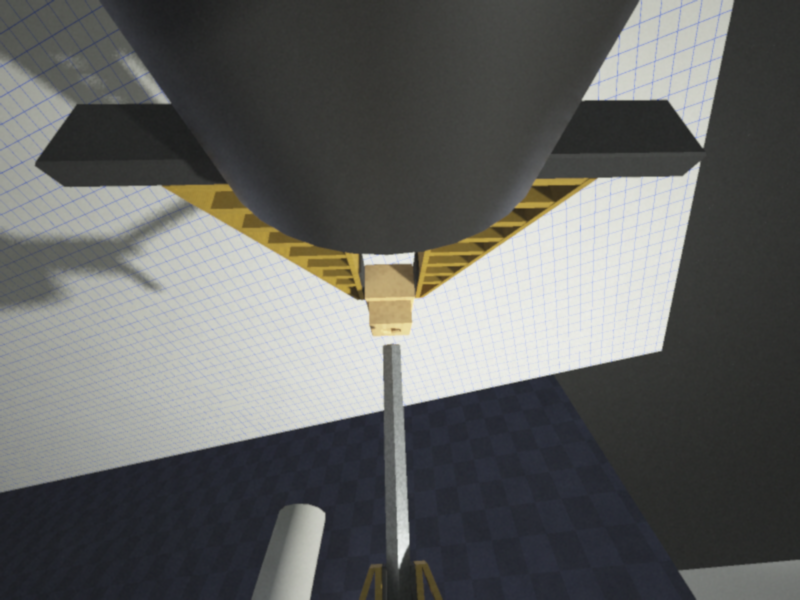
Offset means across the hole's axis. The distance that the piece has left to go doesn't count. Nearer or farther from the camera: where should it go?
farther
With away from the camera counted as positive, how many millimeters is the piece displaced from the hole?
-10.0 mm
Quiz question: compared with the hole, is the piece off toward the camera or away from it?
Toward it
